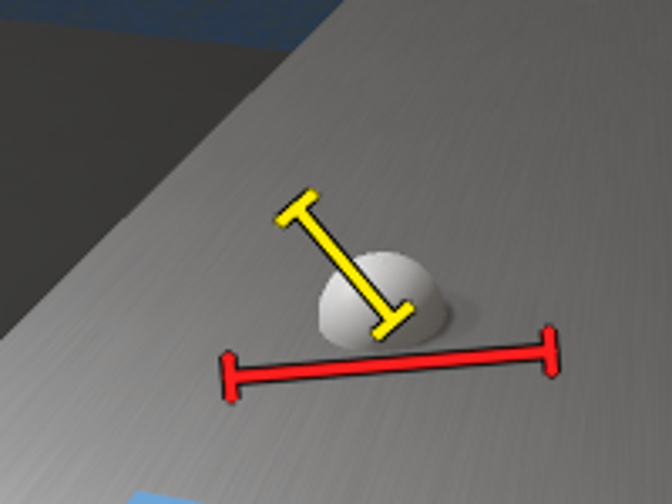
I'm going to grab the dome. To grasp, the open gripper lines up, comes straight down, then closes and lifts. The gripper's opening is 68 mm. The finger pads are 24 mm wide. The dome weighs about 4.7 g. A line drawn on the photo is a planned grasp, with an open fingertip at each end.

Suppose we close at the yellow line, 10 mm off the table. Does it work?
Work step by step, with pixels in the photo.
Open fingertips: (296, 208) and (393, 320)
Way in: clear.
The fingers overlap it by 5 mm from their tips.
They meet a corner or a slope.
That's too steep for friction to hold.
Answer: No.
